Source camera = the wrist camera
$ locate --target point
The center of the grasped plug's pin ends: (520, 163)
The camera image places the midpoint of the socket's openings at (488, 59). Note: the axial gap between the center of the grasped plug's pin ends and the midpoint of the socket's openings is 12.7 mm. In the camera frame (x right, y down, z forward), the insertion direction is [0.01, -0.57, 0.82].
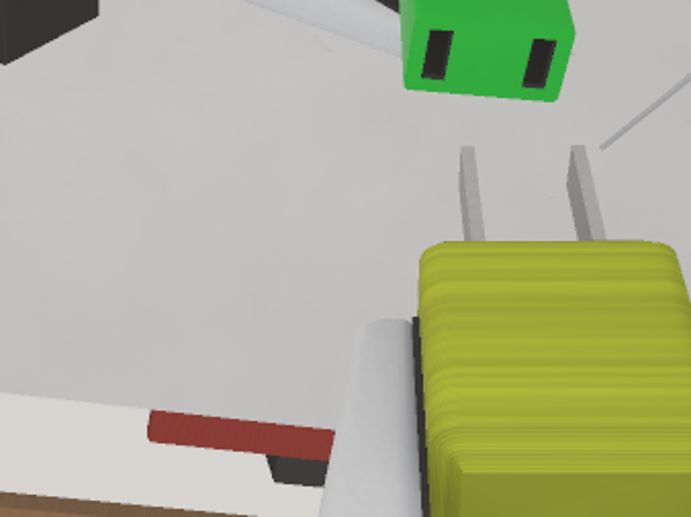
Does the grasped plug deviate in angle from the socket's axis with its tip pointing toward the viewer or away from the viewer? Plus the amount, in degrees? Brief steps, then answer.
Tip at (520, 163)
30 mm back along its center line: (556, 382)
If it were straight, that would be at (556, 382)
The difference has a component of 0.0 px away from the viewer
At about 6.49 px/mm, that's 0.0 / 6.49 = 0.0 mm
Its rear end leans asin(0.0 / 30) = 0° that way
So: 0°
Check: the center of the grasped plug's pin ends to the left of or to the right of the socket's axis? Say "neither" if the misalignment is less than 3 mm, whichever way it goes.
neither
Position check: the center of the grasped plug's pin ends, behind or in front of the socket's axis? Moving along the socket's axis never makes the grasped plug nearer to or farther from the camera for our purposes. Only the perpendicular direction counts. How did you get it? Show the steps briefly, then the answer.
Tip at (520, 163), socket at (488, 59)
Gap along the axis ≈ 12.7 mm
Pushed straight in, it lands at (508, 92)
Its miss has a component of 35.9 px away from the viewer
Scale that way ≈ 6.19 px/mm
Offset = 35.9 / 6.19 = 5.8 mm
So: behind
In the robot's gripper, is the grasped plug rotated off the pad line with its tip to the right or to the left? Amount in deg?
0°
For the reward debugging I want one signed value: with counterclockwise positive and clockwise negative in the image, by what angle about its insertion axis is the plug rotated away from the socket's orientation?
7°
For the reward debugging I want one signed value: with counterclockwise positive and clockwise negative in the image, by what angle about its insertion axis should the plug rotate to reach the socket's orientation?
-7°
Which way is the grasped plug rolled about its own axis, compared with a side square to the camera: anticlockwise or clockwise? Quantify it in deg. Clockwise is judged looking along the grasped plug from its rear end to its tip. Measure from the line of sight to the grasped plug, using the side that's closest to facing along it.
11° clockwise
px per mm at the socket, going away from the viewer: 6.3
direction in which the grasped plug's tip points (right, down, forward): [0.01, -0.57, 0.82]
